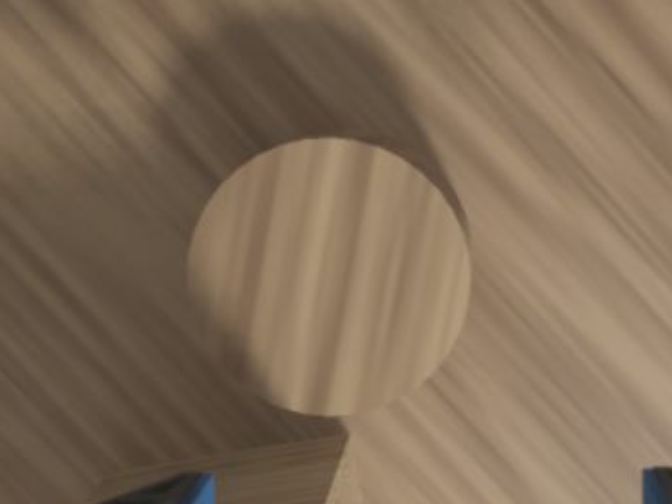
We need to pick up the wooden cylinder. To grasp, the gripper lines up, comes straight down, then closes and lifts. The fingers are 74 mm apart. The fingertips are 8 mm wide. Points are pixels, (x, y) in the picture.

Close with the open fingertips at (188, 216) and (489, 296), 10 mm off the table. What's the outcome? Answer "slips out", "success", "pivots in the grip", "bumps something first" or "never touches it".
success
